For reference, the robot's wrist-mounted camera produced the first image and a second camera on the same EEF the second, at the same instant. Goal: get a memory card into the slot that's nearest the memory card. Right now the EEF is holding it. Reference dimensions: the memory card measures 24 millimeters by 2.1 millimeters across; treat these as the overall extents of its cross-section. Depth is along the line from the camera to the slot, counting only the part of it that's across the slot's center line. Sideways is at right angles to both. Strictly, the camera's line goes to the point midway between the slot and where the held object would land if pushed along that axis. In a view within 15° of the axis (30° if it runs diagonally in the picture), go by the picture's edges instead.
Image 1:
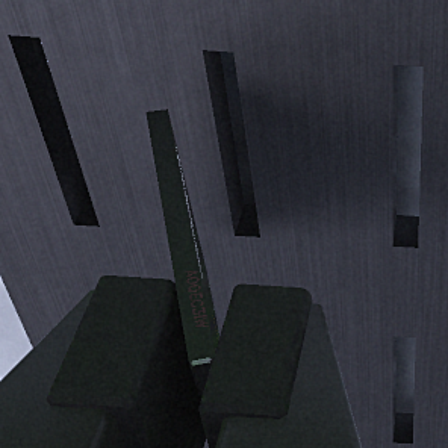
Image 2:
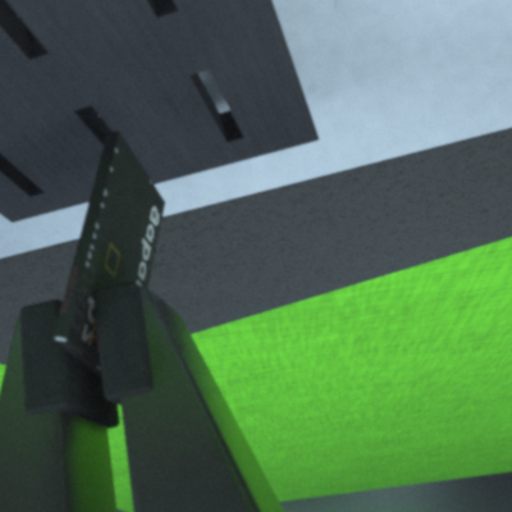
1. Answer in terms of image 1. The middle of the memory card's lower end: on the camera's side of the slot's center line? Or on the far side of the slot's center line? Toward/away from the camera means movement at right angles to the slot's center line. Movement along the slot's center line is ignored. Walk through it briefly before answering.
Image 1: leading end at [179, 198], slot at [234, 152]
Image 2: leading end at [138, 168], slot at [109, 140]
Let g be the gap along the axis, d the offset away from image 1's camera, and s the offset to the right in image 1
s ≈ -3.8 mm
In image 1 it looks 6.8 mm out along the axis: 0.62 g + 0.79 d + 0.02 s = 6.8
In image 2 it looks 5.1 mm out along the axis: 0.88 g - 0.48 d - 0.06 s = 5.1
Solving: g = 7.2 mm, d = 3.1 mm
Final answer: Far side

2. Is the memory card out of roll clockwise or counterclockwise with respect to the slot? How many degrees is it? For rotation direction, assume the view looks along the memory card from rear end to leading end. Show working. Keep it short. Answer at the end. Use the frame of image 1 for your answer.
Across its leading end, its midline runs from [169, 199] to [188, 196]
Matched to the slot, that would run from [169, 199] to [188, 196]
So it's rolled about 0°
Final answer: 0°

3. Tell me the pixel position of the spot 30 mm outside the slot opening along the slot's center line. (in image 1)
[168, 343]

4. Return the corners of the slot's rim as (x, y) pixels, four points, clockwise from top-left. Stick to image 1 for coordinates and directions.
[202, 49], [233, 52], [260, 237], [234, 235]

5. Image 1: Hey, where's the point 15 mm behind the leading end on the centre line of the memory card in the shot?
[198, 299]

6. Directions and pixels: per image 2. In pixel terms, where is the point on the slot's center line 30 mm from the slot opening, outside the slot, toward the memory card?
[134, 314]

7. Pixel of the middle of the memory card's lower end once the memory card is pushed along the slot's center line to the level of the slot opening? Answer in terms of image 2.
[132, 130]

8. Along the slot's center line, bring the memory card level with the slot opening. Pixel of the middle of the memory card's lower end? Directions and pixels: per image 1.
[194, 159]
